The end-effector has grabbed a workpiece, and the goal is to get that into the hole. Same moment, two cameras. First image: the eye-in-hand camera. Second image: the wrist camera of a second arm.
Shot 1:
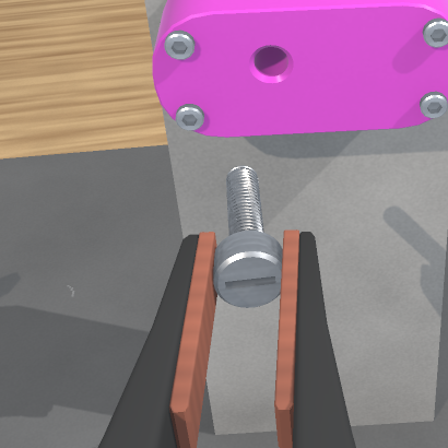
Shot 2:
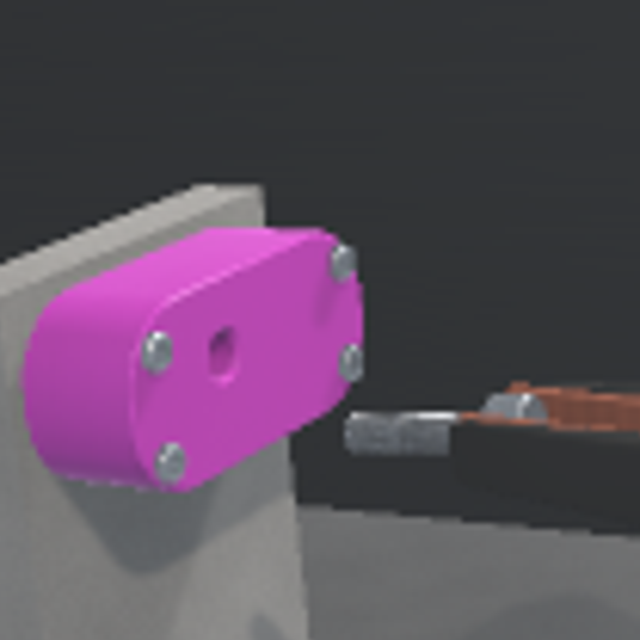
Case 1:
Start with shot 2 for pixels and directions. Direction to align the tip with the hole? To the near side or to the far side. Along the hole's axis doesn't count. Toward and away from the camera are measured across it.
Far side
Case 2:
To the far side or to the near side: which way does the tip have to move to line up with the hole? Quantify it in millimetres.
Far side, 2.1 mm
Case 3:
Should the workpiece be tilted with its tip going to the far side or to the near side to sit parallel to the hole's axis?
Far side
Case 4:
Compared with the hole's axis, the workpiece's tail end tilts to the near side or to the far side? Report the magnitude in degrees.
Far side, 3°
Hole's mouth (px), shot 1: (271, 64)
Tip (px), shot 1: (242, 178)
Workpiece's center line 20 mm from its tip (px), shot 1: (248, 260)
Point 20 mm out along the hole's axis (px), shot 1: (271, 131)
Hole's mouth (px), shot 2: (225, 354)
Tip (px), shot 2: (354, 434)
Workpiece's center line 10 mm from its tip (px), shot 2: (426, 433)
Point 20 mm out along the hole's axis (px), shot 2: (356, 366)
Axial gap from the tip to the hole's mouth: 21.9 mm
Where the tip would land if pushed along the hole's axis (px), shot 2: (209, 419)
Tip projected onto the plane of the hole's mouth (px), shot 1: (245, 100)
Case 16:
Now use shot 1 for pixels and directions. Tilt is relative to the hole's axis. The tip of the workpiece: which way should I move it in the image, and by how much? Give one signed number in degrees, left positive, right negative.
-4°
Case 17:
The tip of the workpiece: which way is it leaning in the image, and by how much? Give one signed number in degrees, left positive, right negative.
4°
